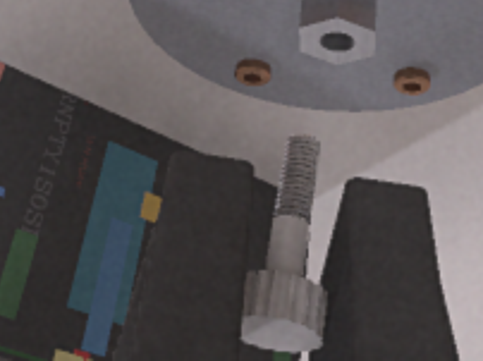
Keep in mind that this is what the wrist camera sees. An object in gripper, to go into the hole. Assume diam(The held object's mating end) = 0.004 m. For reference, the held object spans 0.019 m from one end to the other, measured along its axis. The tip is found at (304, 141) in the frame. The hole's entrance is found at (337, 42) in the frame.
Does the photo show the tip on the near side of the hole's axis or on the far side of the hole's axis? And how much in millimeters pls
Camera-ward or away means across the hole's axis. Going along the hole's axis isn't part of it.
far side, 2.1 mm
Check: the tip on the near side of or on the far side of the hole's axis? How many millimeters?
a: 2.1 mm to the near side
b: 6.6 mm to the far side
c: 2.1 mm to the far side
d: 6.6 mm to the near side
c
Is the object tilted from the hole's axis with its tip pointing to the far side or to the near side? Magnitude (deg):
far side, 1°
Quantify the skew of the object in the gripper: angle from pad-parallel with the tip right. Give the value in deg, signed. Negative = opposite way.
4
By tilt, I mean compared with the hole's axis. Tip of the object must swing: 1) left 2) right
1
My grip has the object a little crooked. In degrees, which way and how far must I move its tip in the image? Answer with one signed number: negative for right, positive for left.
4°
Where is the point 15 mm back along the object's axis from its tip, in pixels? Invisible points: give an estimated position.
(281, 286)
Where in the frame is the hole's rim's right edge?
(355, 43)
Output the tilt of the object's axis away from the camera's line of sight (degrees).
64°
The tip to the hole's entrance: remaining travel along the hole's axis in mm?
11.6 mm
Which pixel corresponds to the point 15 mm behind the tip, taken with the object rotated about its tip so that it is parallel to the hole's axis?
(292, 288)
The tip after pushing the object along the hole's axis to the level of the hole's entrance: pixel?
(311, 49)
